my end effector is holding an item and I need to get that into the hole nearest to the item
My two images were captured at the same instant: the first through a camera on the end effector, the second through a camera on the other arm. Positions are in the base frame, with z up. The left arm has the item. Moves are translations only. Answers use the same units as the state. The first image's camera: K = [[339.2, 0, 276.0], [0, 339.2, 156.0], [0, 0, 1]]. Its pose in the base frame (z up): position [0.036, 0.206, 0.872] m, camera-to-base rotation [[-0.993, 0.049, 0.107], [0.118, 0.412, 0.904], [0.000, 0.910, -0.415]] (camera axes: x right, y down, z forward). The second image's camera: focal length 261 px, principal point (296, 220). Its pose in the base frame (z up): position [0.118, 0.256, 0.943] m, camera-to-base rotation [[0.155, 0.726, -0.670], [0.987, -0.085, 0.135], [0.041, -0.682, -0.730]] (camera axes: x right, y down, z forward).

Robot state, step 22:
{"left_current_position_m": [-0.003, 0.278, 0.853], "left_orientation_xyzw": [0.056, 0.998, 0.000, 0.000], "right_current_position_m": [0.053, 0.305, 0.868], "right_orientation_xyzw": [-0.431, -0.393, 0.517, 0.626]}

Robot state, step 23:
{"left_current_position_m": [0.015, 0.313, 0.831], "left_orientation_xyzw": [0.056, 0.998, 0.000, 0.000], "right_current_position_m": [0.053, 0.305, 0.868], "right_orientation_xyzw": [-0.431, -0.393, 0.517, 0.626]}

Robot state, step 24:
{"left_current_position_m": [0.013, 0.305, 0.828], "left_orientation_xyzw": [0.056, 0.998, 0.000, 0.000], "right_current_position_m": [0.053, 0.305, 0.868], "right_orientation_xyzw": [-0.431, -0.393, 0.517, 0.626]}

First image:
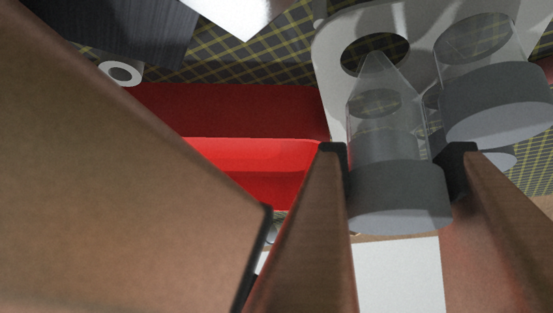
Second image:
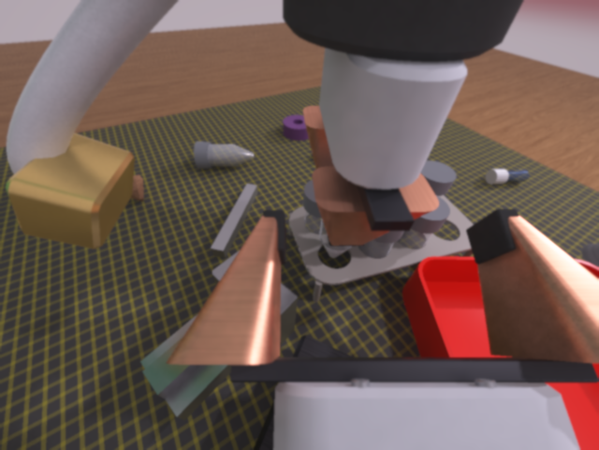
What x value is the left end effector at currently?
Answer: 0.013
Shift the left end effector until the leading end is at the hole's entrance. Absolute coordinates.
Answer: [0.013, 0.306, 0.828]
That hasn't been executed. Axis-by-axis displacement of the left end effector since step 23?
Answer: [-0.002, -0.008, -0.003]
